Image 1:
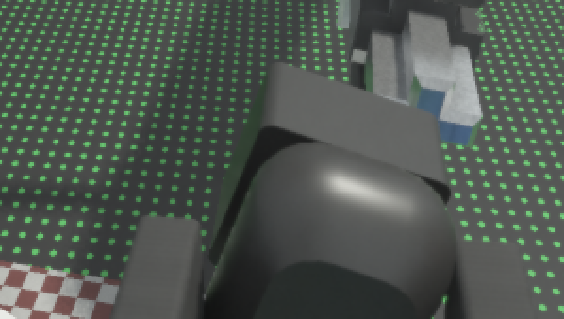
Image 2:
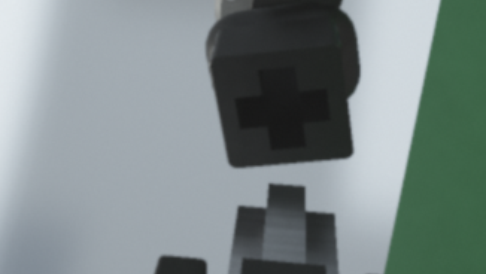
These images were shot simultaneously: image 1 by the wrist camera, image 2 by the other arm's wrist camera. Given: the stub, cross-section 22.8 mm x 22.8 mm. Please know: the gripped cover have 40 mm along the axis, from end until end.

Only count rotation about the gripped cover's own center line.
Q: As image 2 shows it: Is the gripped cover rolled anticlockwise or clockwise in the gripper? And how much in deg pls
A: Anticlockwise, 19°
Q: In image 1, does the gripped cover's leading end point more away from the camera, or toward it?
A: Away
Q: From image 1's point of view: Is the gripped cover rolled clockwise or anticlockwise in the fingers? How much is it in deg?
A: Clockwise, 19°
